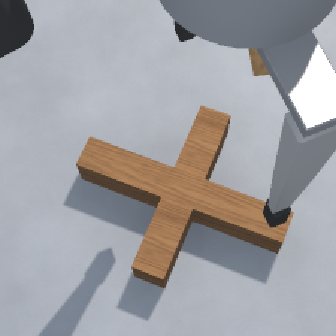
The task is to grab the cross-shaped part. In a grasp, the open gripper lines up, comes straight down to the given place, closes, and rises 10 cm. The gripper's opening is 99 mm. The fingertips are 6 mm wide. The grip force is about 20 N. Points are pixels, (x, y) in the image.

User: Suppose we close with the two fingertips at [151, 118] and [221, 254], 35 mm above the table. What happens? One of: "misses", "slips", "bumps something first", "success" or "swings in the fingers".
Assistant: misses
